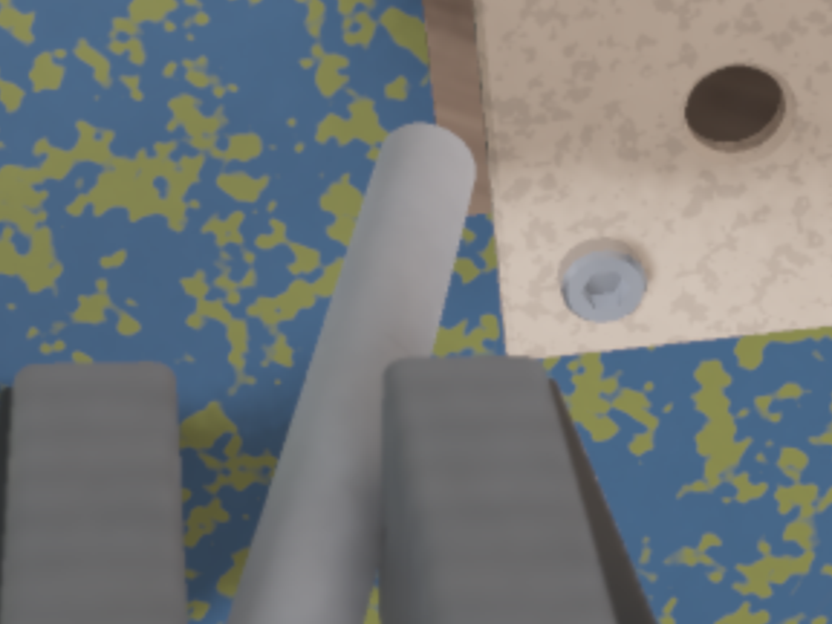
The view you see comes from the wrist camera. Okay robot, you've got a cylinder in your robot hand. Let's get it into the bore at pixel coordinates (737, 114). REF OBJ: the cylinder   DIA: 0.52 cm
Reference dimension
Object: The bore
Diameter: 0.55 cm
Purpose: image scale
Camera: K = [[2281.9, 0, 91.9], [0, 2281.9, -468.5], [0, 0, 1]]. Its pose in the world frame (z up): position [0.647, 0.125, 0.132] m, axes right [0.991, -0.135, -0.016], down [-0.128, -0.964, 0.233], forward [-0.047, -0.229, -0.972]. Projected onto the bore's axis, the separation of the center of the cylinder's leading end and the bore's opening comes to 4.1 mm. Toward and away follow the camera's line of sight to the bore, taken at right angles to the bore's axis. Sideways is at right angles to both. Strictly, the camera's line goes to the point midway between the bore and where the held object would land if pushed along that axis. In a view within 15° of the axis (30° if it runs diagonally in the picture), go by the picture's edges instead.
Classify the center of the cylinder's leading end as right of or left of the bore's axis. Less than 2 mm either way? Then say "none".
Left
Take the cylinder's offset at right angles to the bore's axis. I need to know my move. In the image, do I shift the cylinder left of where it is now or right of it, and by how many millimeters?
Right of it, 16.5 mm
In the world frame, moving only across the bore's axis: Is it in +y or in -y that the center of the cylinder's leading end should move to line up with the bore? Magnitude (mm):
-y, 1.9 mm
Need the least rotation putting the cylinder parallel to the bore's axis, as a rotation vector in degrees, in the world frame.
[2, 16, 1]
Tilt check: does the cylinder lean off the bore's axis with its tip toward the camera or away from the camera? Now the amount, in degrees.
Away, 6°
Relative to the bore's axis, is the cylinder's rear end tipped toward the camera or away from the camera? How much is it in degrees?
Toward, 6°
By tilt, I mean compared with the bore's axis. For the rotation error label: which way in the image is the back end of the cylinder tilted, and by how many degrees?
Left, 16°
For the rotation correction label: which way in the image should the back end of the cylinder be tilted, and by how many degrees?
Right, 16°
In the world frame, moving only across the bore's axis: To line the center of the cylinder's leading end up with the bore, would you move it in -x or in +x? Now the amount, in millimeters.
+x, 17.4 mm
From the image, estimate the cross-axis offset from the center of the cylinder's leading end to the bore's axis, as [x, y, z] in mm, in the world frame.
[17.4, -1.9, -0.2]
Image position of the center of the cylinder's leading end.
[427, 162]
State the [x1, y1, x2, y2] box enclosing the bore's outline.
[687, 70, 787, 157]
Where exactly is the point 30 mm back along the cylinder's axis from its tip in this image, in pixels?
[313, 562]
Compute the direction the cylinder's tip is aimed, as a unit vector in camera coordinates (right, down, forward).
[0.29, -0.30, 0.91]
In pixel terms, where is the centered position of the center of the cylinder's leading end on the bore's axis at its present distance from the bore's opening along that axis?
[757, 156]
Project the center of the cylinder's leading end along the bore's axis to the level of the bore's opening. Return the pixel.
[417, 120]
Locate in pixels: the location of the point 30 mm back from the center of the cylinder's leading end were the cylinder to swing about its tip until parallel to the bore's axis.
[527, 586]
